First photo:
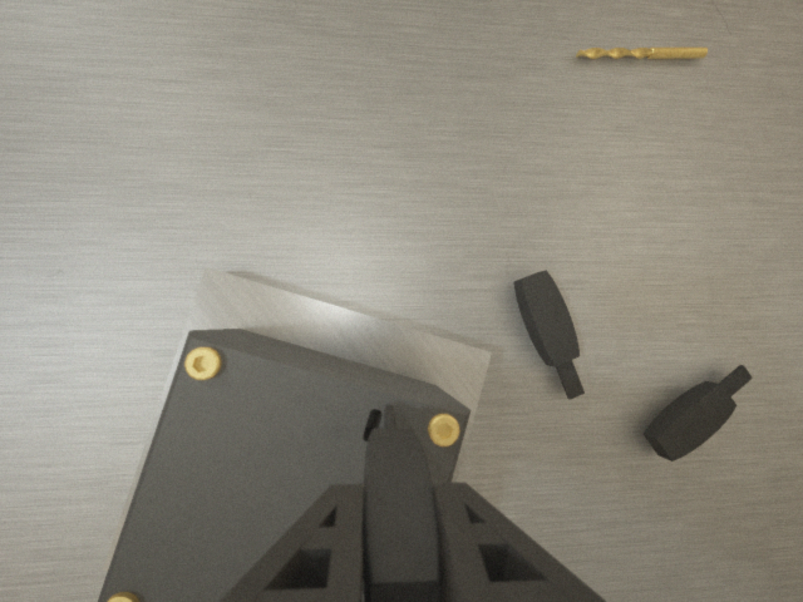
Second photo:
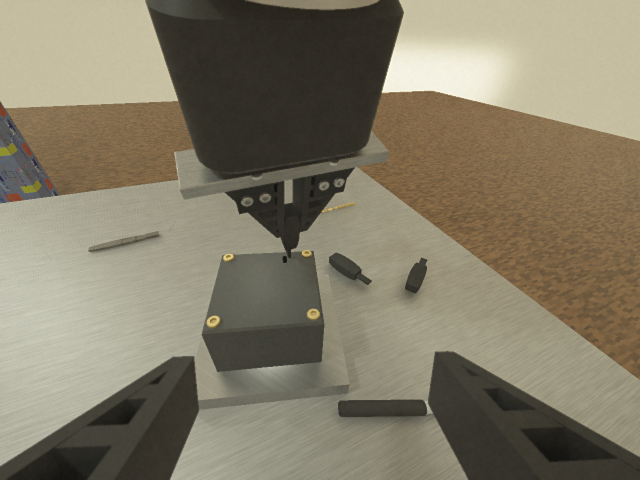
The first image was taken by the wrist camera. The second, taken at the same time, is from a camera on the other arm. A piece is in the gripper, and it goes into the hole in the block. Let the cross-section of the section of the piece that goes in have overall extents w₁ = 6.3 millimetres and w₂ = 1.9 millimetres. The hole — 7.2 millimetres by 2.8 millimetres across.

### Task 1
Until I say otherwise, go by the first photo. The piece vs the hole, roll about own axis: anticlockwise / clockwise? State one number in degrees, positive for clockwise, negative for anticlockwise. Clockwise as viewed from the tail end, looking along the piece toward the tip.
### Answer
-16
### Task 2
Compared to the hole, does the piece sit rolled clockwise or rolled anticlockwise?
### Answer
anticlockwise
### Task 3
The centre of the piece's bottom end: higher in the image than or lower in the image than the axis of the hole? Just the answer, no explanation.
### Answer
higher
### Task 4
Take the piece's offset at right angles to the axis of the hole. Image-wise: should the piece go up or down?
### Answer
Down
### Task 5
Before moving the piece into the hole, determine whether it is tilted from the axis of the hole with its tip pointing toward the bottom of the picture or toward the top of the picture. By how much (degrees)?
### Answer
16° up
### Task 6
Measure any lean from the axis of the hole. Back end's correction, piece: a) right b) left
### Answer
a
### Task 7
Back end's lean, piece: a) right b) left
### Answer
b
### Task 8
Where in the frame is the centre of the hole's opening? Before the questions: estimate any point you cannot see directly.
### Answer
[372, 425]
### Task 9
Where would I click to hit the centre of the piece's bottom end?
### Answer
[389, 417]
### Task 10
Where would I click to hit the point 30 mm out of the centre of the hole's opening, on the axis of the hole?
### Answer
[383, 474]
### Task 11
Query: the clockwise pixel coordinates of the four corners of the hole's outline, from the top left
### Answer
[371, 407], [383, 411], [373, 443], [361, 440]
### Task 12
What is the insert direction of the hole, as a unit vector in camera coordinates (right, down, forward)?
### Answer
[-0.12, 0.05, 0.99]
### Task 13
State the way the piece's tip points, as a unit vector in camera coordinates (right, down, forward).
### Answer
[-0.07, -0.22, 0.97]
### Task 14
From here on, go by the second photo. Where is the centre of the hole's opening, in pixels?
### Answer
[284, 259]
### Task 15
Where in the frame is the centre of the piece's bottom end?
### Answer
[288, 254]
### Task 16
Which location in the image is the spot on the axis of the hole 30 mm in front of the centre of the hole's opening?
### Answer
[282, 223]
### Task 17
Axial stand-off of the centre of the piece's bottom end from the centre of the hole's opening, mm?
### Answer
1 mm
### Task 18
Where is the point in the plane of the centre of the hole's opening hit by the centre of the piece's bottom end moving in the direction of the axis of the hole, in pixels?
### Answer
[288, 256]
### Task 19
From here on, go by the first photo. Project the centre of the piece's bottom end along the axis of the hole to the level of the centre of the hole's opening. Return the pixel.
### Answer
[388, 415]
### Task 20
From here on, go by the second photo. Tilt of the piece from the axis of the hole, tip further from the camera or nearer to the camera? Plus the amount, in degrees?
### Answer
16° further
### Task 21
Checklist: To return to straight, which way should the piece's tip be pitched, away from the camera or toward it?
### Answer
The tip should be pitched 16° toward the camera.
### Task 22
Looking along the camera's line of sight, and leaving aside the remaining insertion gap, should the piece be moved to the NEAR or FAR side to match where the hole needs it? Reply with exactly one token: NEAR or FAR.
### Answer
NEAR
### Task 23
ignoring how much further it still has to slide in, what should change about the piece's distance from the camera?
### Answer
make it closer
